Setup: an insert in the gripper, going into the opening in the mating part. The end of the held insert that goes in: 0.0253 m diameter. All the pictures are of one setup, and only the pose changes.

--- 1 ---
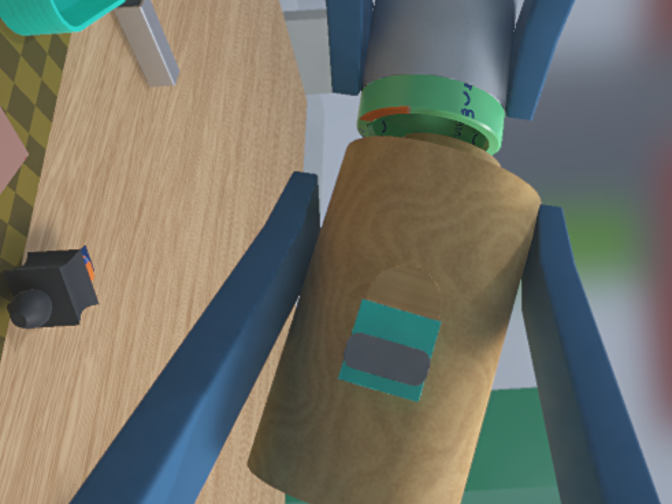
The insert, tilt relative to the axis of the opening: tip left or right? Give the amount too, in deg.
right, 9 degrees
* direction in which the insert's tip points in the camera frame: [0.28, -0.95, 0.12]
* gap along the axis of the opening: 2.0 mm

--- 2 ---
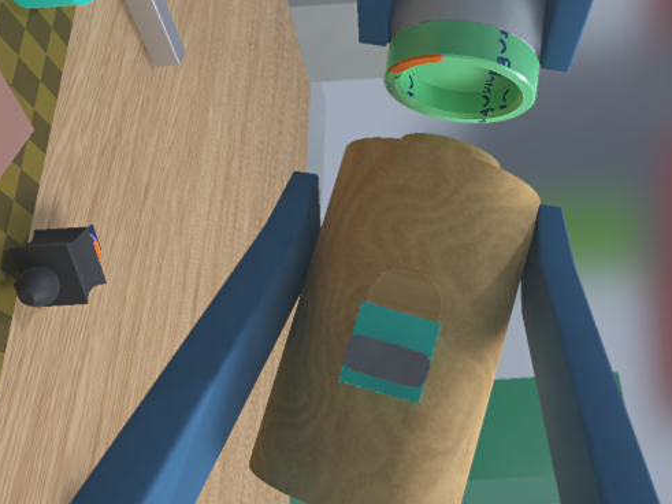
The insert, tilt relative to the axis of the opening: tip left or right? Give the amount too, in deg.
right, 8 degrees
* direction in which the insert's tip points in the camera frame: [0.27, -0.96, 0.11]
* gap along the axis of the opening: 10.4 mm

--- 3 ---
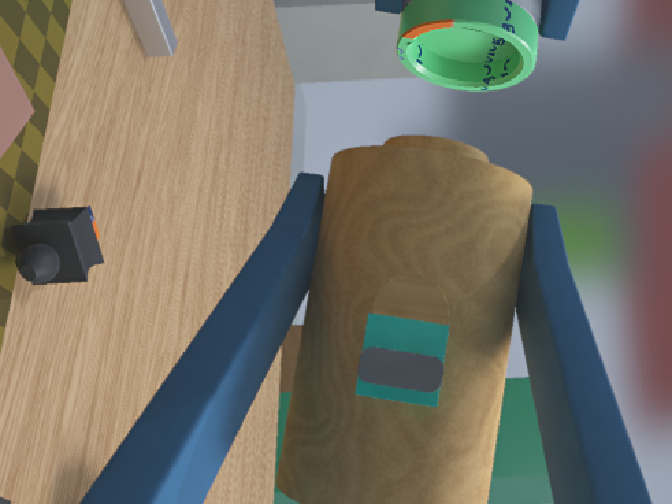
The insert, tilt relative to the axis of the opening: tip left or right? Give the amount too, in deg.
right, 2 degrees
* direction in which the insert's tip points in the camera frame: [0.16, -0.98, 0.08]
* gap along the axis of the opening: 23.5 mm

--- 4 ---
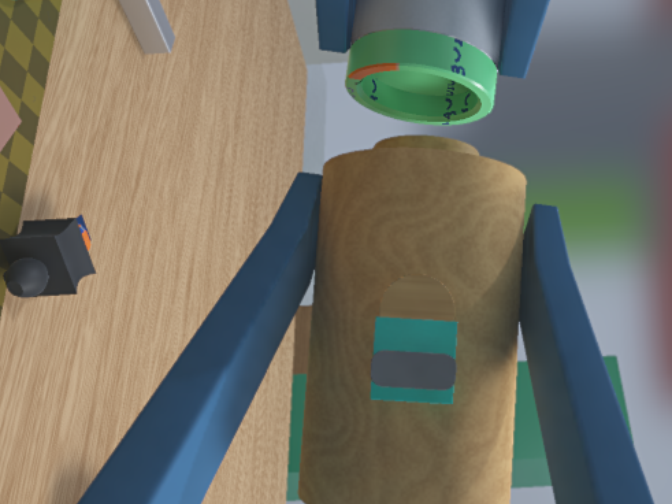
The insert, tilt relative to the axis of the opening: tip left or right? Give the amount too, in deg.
left, 4 degrees
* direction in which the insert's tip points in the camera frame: [0.06, -0.99, 0.08]
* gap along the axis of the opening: 9.5 mm

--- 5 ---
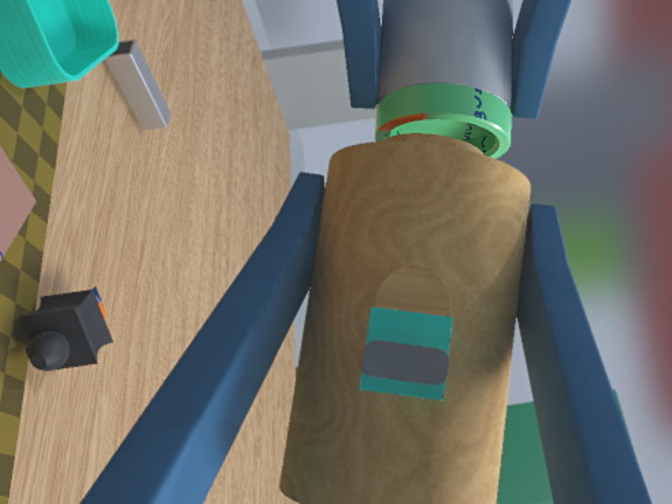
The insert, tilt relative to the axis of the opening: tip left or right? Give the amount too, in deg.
right, 5 degrees
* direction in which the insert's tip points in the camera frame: [0.13, -0.98, 0.13]
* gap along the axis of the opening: 4.8 mm

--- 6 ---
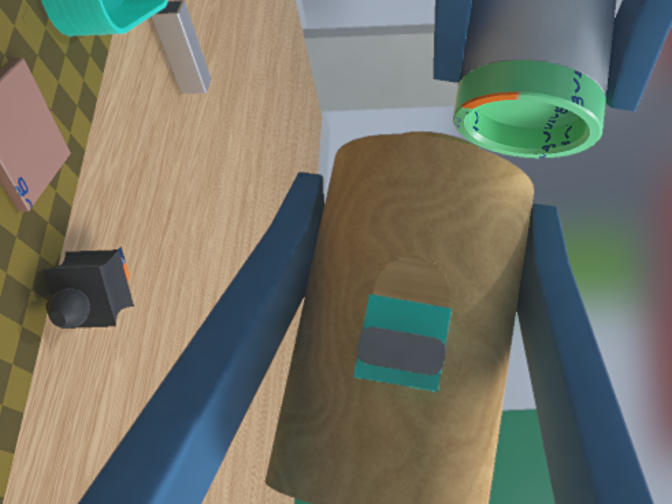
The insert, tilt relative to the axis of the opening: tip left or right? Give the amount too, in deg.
right, 1 degree
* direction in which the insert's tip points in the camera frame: [0.17, -0.97, 0.20]
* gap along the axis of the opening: 5.8 mm

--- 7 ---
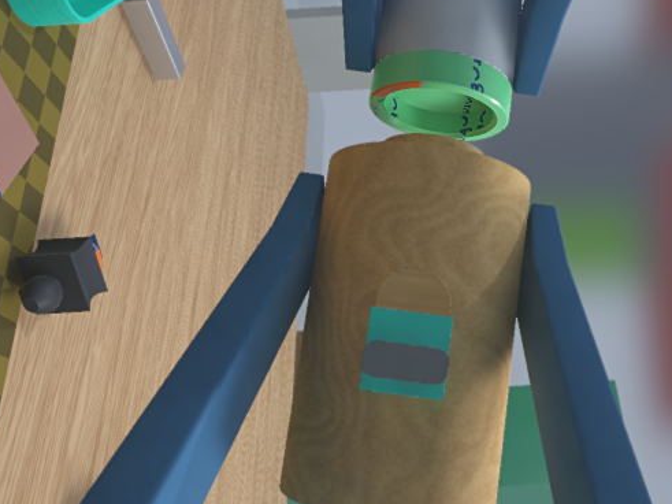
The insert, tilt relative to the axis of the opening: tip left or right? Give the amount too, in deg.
0 degrees
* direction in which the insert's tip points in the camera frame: [0.13, -0.98, 0.13]
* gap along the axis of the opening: 9.3 mm

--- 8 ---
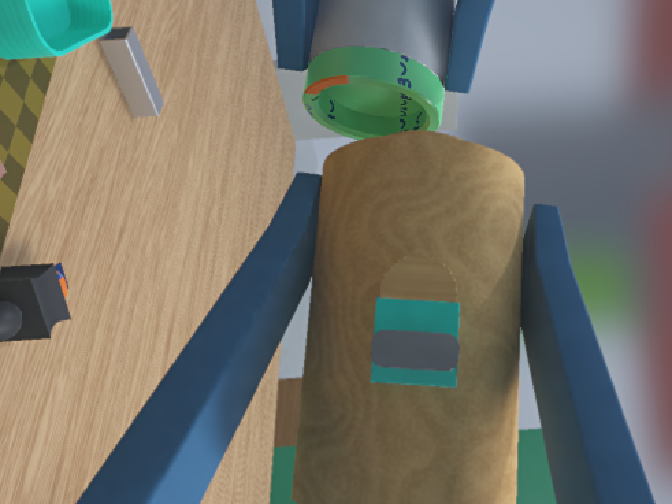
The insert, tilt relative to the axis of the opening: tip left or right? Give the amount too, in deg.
left, 4 degrees
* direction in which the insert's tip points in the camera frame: [0.05, -0.98, 0.20]
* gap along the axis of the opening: 8.2 mm
